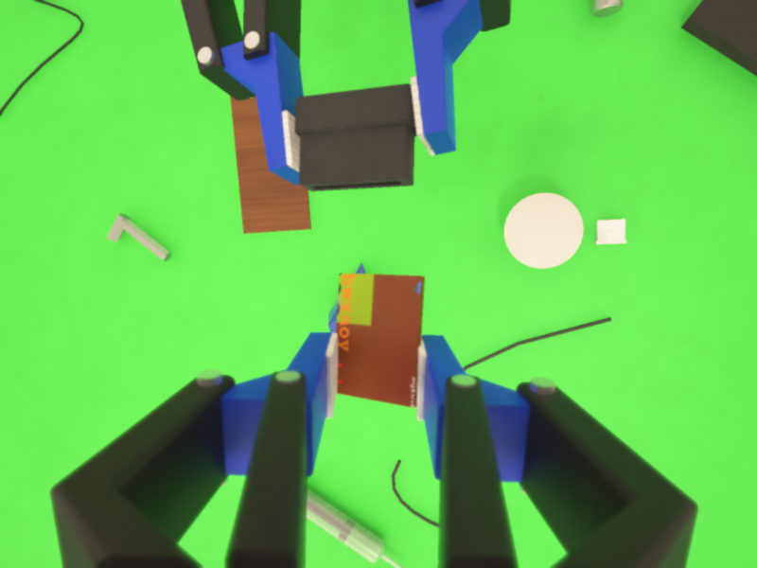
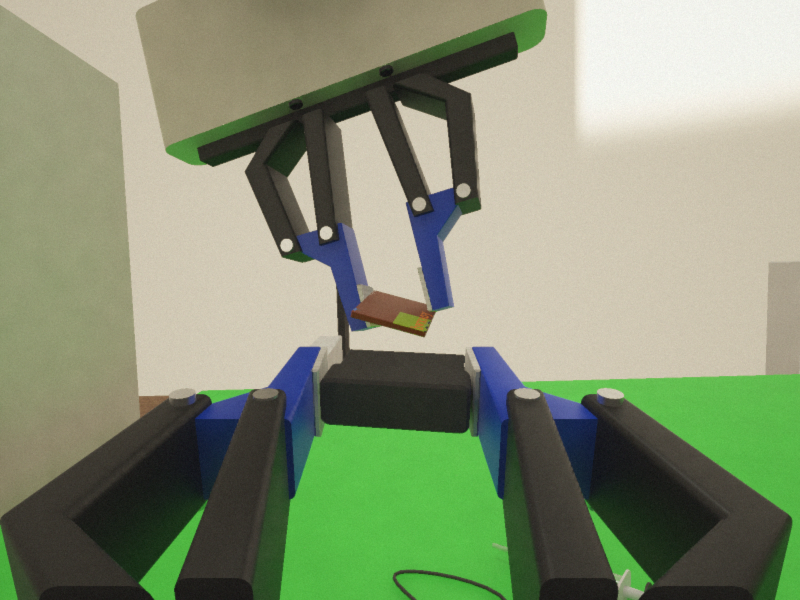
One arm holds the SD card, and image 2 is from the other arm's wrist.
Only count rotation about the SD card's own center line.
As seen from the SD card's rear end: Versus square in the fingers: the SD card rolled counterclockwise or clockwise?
counterclockwise
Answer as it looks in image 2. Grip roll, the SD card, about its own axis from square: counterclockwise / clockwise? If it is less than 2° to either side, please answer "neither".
clockwise
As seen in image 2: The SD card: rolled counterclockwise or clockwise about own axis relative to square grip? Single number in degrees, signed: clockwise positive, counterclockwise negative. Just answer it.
30
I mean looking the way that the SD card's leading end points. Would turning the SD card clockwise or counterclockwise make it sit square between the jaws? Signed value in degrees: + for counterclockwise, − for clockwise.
-30
